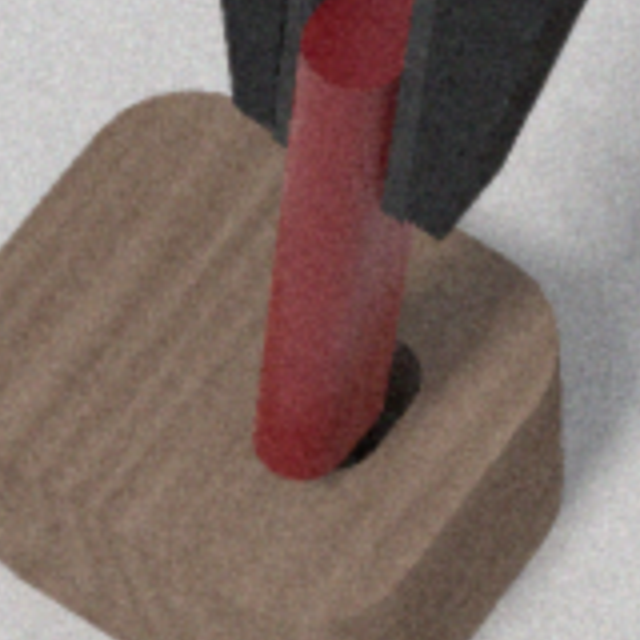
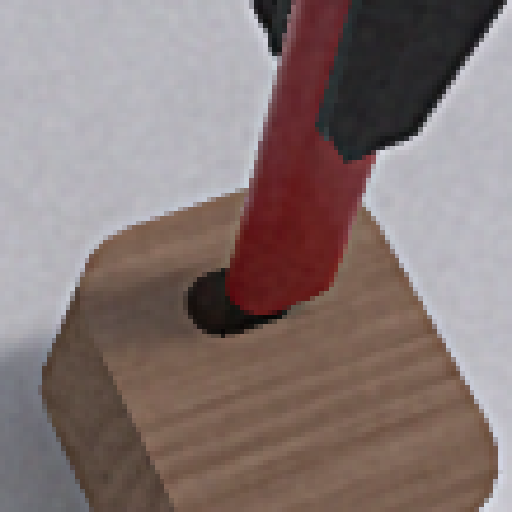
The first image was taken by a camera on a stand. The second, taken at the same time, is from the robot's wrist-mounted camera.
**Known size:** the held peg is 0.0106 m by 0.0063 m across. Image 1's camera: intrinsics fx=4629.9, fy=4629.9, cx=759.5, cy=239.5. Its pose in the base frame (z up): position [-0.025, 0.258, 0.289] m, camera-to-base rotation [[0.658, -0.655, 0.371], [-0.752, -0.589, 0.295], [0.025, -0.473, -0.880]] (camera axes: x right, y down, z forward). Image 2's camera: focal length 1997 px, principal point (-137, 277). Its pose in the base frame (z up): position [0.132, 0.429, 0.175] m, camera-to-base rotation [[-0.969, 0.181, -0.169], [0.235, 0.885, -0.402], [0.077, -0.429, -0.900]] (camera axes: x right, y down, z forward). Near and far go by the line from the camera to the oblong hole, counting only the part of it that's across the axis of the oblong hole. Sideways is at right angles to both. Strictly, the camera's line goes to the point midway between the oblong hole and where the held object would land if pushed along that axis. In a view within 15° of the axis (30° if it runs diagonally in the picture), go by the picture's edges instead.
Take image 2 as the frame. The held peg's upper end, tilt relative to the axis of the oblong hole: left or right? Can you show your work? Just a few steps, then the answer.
Leading end at (281, 276)
20 mm back along its center line: (314, 164)
If it were straight, that would be at (344, 173)
The difference has a component of 30.7 px left
At about 12.1 px/mm, that's 30.7 / 12.1 = 2.5 mm
Its upper end leans asin(2.5 / 20) = 7° that way, so its leading end points right
Answer: Left
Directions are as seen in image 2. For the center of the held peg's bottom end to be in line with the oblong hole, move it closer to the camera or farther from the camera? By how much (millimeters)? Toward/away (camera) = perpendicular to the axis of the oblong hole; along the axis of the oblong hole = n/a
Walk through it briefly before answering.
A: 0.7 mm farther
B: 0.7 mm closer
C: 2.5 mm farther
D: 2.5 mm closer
Image 2: leading end at (281, 276), oblong hole at (240, 297)
Image 1: leading end at (319, 416), oblong hole at (354, 401)
Let g be the gap along the axis, d the offset away from image 2's camera, and s the offset to the right in image 2
s ≈ 2.2 mm
In image 2 it looks 3.6 mm out along the axis: 0.49 g + 0.87 d - 0.01 s = 3.6
In image 1 it looks -0.7 mm out along the axis: 0.45 g - 0.89 d + 0.08 s = -0.7
Solving: g = 3.0 mm, d = 2.5 mm
Answer: D
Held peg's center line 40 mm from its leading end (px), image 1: (365, 101)
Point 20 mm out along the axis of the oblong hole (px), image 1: (338, 262)
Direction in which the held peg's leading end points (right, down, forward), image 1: [-0.15, 0.50, 0.85]
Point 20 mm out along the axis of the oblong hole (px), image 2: (298, 198)
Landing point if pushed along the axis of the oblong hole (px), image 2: (272, 289)
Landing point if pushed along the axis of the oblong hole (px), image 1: (321, 435)
